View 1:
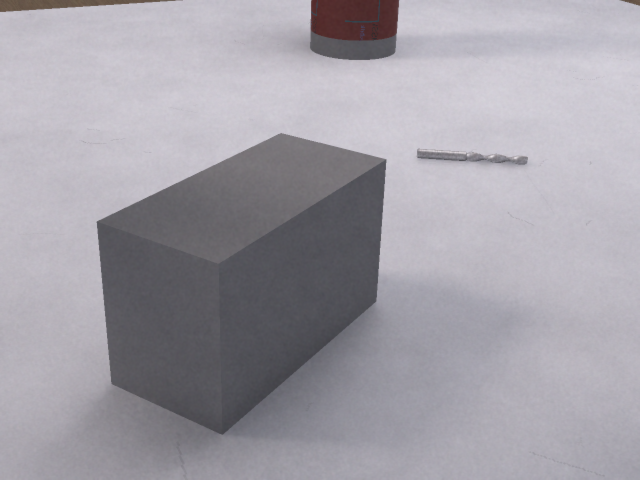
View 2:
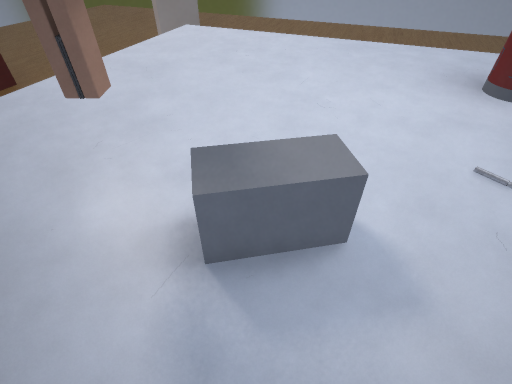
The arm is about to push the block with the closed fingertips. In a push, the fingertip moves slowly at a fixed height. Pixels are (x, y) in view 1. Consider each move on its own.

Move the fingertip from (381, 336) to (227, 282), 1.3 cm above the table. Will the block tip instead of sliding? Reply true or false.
false

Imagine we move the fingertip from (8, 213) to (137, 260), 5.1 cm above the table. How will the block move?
It slides, and turns counterclockwise by about 20° (seen from above).

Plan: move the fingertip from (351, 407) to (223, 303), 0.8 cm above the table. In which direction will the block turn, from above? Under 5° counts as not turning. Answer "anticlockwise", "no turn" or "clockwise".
clockwise

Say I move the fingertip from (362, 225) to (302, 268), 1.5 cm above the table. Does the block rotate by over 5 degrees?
No.

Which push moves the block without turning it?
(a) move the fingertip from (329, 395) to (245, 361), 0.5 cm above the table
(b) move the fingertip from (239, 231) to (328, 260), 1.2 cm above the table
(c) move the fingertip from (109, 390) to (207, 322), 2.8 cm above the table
(c)

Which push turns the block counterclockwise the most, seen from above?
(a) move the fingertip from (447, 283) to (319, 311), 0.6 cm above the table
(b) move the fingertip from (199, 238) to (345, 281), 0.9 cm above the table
(a)

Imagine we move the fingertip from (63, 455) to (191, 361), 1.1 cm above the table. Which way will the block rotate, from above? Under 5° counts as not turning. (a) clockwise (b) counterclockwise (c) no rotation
c

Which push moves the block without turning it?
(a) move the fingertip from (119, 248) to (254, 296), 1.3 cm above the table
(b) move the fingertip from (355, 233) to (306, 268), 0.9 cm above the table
(b)

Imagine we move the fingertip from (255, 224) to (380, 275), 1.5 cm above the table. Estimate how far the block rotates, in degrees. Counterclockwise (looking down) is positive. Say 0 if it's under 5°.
-45

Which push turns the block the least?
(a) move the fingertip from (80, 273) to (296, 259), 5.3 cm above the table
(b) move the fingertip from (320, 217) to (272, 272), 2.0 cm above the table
(b)
